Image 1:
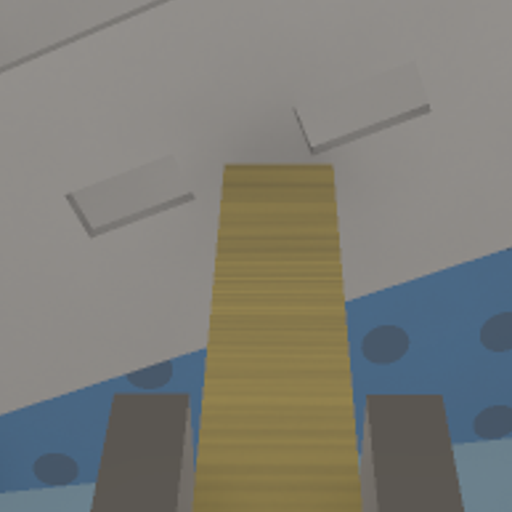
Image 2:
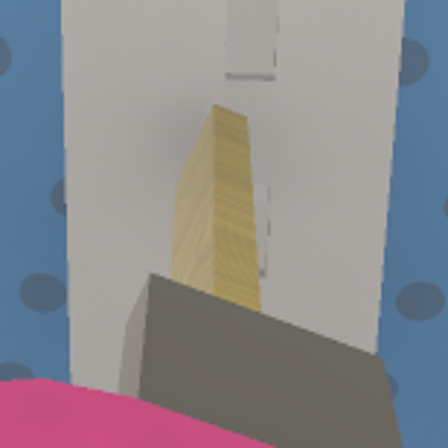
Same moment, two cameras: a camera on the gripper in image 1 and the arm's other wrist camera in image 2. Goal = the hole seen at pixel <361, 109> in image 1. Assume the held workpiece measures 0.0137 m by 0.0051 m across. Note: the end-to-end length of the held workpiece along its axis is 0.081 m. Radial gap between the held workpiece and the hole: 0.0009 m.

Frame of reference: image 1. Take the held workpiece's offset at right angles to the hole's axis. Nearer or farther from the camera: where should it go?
nearer
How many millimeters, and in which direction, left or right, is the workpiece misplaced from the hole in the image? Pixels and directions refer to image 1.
11 mm, left
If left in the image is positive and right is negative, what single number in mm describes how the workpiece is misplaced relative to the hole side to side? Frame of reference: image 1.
+11 mm
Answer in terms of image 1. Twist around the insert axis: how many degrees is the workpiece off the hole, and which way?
22°, clockwise
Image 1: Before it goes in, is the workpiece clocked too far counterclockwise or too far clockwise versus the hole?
clockwise
